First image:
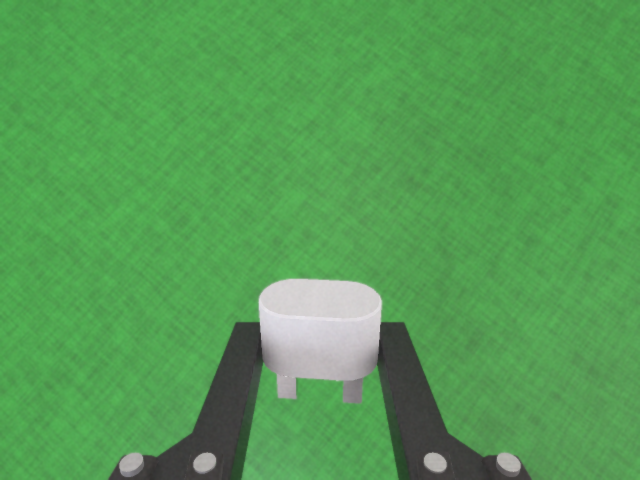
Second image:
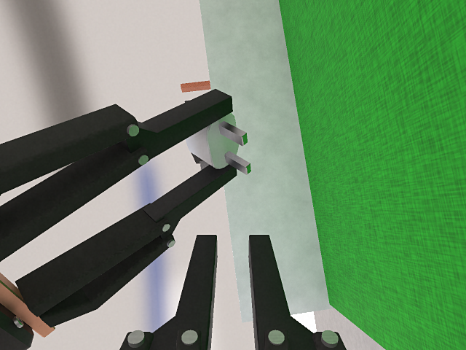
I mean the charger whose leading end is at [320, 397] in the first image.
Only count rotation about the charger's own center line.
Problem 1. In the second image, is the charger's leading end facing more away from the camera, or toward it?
Toward
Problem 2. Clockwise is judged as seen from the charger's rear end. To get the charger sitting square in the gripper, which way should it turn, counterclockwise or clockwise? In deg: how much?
Counterclockwise, 6°
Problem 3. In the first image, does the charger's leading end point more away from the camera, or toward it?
Away
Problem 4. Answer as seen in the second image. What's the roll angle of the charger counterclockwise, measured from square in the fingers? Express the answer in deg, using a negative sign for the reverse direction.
+6
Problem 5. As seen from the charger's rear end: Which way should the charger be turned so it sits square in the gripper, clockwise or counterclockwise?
Counterclockwise
